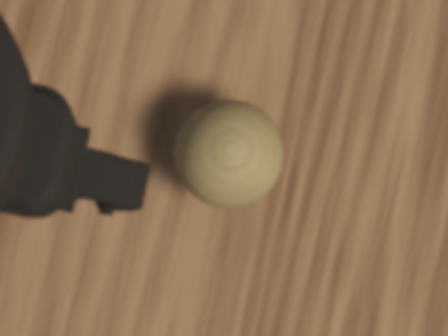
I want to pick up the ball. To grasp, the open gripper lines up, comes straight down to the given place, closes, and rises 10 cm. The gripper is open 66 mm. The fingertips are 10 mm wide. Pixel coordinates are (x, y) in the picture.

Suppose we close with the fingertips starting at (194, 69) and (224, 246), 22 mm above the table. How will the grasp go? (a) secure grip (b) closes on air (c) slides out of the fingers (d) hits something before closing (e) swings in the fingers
a
